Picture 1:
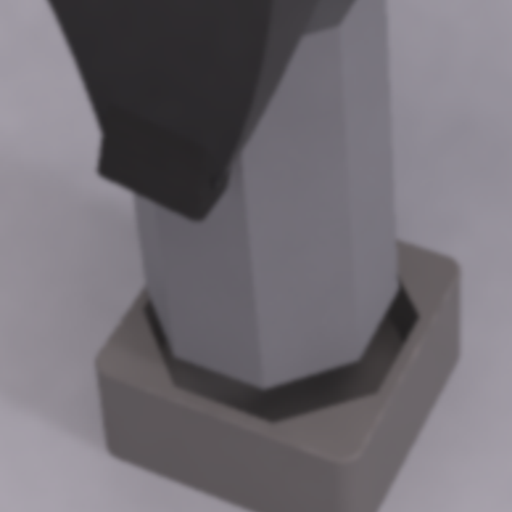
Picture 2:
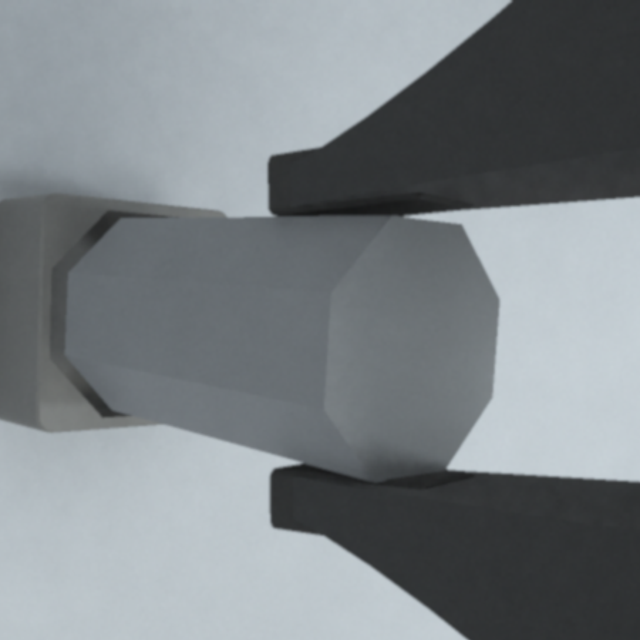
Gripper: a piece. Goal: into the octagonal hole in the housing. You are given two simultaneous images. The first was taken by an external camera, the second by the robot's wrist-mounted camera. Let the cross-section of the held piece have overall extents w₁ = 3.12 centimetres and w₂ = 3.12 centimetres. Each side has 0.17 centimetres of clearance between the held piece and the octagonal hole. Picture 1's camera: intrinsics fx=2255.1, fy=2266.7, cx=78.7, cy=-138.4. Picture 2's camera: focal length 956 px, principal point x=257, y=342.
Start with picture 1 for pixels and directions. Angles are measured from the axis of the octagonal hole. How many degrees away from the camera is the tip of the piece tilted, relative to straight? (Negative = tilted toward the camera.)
2°
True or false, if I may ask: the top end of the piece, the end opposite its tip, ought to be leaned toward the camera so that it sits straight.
False
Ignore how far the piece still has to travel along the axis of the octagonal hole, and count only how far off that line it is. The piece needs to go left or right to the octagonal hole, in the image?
Right
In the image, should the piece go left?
No
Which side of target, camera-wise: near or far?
Far.
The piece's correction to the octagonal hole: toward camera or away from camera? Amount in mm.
Toward camera, 0.7 mm.
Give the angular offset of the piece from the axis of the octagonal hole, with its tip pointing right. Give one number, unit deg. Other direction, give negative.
+1
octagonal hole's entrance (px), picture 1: x=280, y=312
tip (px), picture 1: x=270, y=287
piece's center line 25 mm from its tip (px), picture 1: x=258, y=155
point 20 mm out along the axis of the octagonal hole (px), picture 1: x=273, y=206
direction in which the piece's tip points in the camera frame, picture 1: [0.11, 0.78, 0.61]
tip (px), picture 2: x=149, y=315
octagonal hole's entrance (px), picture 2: x=141, y=315
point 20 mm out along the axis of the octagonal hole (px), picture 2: x=213, y=319
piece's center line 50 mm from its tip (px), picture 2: x=370, y=343
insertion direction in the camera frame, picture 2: [-0.65, -0.06, 0.76]
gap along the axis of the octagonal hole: 4.3 mm
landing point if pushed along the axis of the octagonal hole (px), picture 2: x=135, y=314
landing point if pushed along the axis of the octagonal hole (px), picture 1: x=272, y=309
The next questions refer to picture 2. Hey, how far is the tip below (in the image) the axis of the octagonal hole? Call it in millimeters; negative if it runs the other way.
0.0
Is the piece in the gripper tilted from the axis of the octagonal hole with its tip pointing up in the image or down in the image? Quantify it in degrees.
up, 2 degrees
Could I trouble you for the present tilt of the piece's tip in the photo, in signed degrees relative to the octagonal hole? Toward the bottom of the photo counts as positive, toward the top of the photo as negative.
-2°
